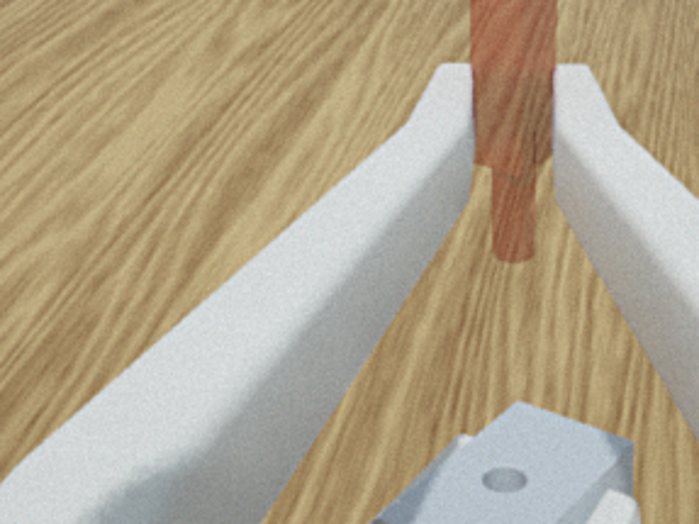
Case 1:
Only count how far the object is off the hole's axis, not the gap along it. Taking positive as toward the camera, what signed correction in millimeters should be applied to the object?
+3 mm
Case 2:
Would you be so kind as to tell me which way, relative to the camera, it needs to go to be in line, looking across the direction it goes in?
Toward the camera
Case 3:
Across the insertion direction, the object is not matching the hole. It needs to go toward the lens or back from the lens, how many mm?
Toward the lens, 3 mm.
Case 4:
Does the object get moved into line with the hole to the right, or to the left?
left
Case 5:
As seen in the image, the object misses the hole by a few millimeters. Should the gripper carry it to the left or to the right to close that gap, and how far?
To the left, 1 mm
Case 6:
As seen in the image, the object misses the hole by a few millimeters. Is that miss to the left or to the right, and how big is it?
To the right, 1 mm
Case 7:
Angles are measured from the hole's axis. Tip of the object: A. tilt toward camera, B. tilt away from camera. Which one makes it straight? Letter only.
A
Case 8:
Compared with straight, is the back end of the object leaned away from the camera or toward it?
Toward the camera
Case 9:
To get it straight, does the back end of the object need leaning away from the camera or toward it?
Away from the camera
